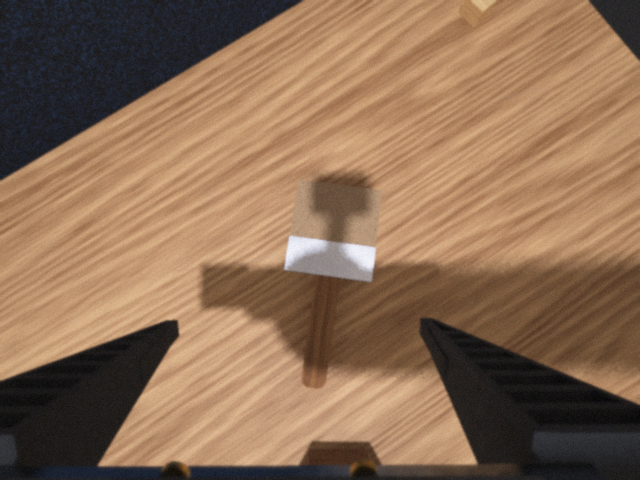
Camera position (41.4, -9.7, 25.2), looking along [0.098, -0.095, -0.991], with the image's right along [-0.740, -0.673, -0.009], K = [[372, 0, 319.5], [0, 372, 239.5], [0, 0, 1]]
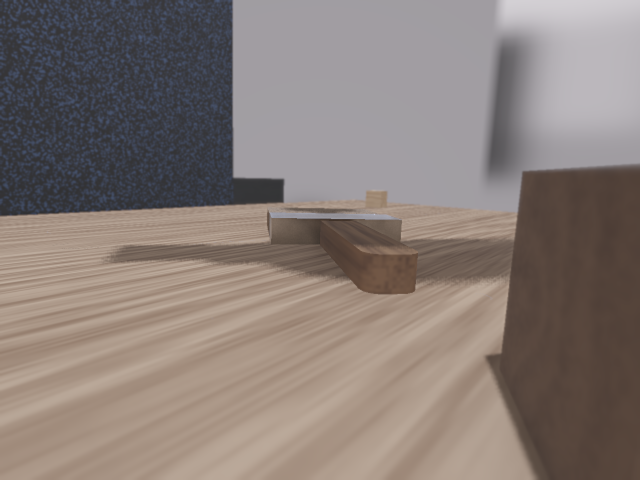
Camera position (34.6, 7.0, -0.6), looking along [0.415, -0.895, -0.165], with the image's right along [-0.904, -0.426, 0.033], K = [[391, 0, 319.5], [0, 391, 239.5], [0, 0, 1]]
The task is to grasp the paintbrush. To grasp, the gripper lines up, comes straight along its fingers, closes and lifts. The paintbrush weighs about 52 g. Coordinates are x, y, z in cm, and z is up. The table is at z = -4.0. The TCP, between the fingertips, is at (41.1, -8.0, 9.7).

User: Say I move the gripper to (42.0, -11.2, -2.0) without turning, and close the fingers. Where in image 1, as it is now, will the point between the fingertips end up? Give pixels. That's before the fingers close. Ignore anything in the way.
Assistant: (330, 270)

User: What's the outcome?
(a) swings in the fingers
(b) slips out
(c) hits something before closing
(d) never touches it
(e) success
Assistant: d
